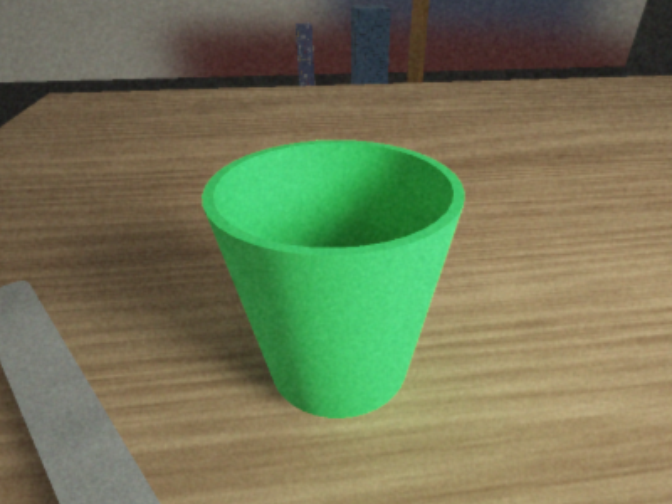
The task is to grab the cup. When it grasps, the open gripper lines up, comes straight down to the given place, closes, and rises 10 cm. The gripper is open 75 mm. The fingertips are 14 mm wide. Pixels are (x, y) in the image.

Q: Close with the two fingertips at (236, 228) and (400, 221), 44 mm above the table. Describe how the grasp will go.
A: It slips out as the fingers close.
